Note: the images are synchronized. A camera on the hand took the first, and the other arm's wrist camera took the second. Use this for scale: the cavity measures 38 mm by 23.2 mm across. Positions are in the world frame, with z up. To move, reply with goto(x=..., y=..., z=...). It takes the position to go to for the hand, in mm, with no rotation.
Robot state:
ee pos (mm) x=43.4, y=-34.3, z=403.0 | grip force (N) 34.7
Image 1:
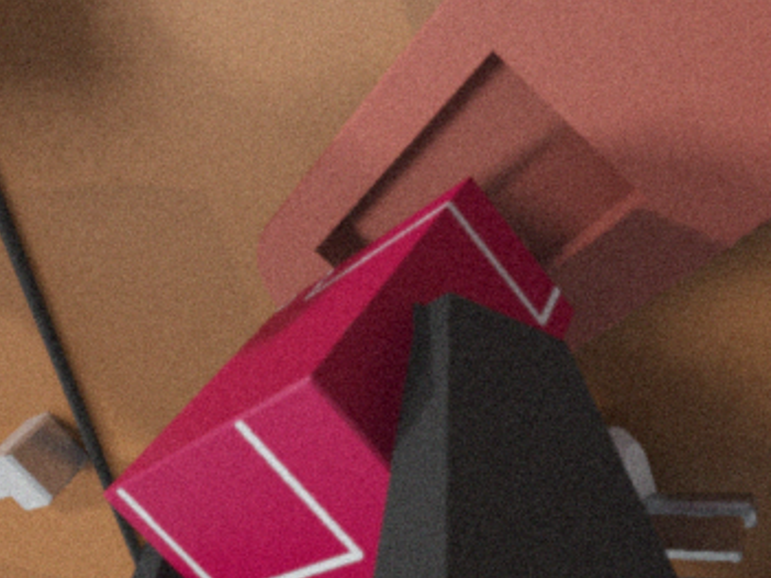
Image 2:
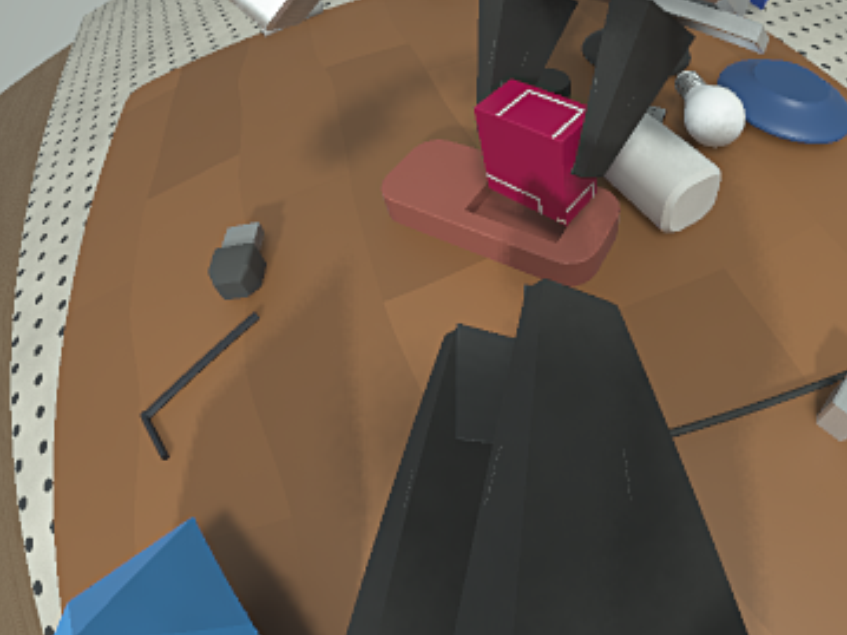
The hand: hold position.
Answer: goto(x=43.4, y=-34.3, z=403.0)
